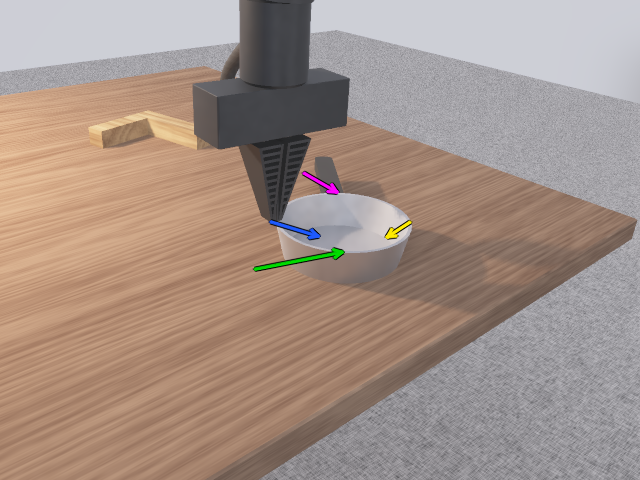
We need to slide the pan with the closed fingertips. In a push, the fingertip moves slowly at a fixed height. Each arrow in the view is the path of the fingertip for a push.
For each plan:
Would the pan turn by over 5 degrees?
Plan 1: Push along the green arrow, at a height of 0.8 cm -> Yes.
